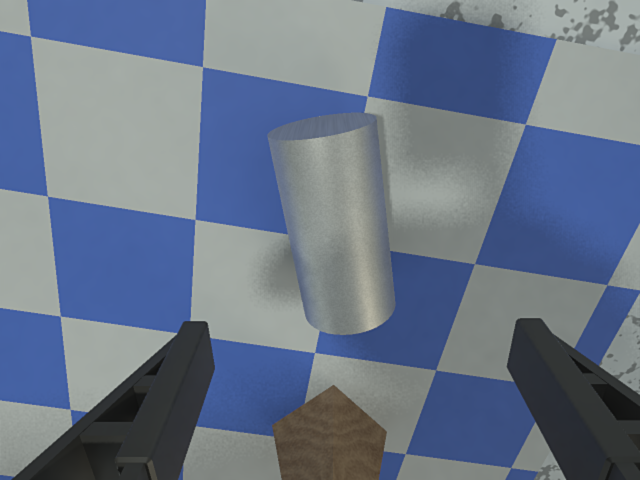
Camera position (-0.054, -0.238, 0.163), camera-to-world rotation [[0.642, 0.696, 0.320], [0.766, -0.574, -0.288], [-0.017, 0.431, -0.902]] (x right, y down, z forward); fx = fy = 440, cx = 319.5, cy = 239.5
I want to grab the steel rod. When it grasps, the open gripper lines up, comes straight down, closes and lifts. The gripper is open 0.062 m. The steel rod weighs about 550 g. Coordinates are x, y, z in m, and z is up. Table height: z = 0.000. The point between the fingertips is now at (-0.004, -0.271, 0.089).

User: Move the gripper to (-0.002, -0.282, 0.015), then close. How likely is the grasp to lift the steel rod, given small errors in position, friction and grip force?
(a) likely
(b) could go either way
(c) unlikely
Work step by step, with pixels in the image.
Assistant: Open fingertips: (242, 233) and (410, 231)
Their height above the table: 0.015 m
Way in: clear.
The fingers overlap it by 0.020 m from their tips.
Width at the pads: 0.036 m
Once gripped, the pads press on it about 5° from head-on.
Weight: about 550 g
Center of mass: (336, 224), 0.005 m horizontally from the middle of where it's gripped
The pads can hold that.
Answer: a

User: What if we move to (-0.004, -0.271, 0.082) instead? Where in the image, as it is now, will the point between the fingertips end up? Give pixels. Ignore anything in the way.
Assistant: (357, 323)

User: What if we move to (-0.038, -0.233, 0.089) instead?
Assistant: (418, 92)

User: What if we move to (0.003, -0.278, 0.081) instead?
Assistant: (353, 354)

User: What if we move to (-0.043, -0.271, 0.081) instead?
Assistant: (235, 195)

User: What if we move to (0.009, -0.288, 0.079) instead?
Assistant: (337, 383)

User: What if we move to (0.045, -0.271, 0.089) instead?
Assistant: (482, 468)
